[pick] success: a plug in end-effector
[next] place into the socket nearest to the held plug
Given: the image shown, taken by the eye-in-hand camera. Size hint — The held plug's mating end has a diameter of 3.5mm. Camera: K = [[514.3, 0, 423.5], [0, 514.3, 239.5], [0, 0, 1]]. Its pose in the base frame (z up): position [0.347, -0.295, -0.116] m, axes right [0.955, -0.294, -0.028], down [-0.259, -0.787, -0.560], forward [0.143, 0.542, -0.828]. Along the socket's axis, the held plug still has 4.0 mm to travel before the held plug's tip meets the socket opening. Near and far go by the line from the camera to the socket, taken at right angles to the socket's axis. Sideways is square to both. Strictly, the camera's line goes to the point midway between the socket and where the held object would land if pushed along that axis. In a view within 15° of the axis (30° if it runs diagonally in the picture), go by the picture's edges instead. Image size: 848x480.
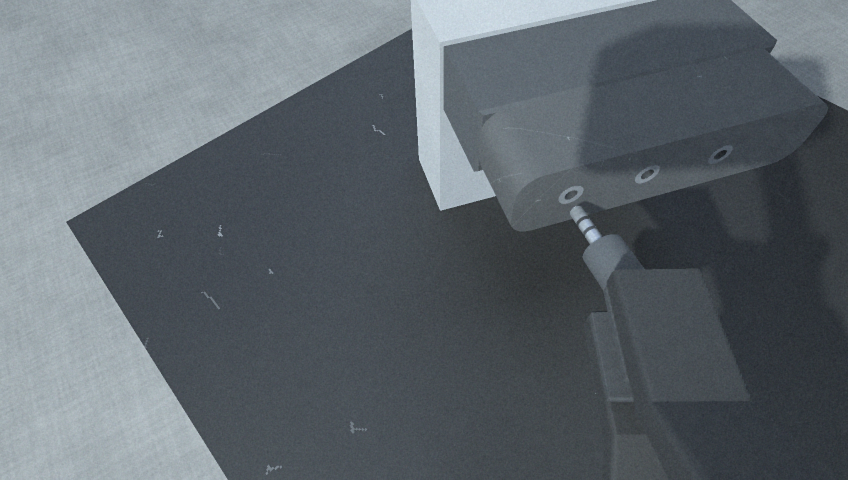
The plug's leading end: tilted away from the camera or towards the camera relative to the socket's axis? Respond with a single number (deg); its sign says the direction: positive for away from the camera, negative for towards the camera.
+5
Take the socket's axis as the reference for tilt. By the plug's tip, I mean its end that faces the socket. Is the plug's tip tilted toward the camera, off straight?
No.
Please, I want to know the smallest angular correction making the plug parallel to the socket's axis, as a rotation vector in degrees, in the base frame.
[6, 0, 0]
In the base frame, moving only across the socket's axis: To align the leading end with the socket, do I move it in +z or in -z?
+z
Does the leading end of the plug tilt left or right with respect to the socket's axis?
left
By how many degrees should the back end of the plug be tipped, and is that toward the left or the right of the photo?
3°, toward the left.
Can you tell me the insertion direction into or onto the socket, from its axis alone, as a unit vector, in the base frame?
[0.00, 1.00, 0.00]
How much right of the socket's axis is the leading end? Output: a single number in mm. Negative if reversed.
-1
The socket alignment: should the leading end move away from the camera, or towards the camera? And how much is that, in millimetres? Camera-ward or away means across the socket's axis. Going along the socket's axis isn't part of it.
1 mm towards
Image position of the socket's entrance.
(570, 194)
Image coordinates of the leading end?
(575, 209)
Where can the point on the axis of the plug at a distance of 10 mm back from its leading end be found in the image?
(594, 237)
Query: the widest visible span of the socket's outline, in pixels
15
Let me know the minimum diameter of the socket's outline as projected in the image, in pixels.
7
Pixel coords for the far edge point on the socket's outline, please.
(572, 197)
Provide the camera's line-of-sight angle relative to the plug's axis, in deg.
56
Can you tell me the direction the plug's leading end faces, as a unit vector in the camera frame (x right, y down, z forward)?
[-0.29, -0.72, 0.63]
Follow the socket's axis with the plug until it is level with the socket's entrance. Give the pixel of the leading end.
(568, 198)
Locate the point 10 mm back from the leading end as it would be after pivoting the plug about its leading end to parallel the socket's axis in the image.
(593, 239)
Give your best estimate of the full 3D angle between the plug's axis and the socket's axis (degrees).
6
